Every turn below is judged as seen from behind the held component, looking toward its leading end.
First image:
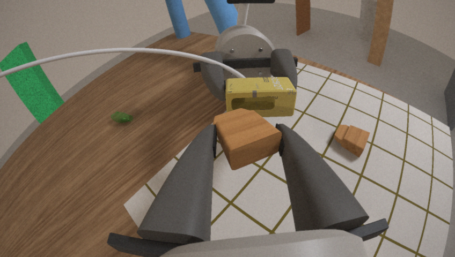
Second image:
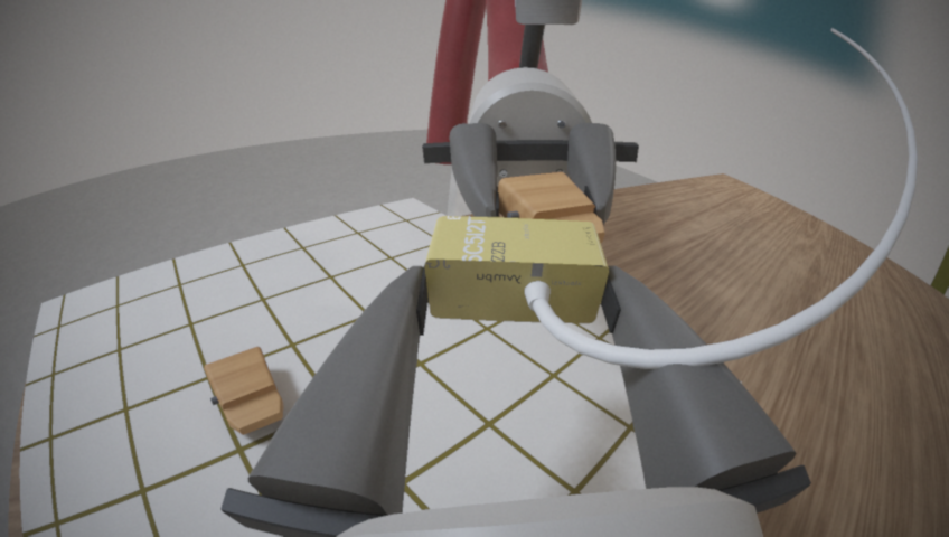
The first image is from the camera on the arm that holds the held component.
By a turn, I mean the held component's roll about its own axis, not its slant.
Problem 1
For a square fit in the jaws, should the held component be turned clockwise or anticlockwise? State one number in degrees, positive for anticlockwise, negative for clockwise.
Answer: -5.1
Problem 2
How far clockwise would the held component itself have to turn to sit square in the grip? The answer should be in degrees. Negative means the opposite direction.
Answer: 5.1
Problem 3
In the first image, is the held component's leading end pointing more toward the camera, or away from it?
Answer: away
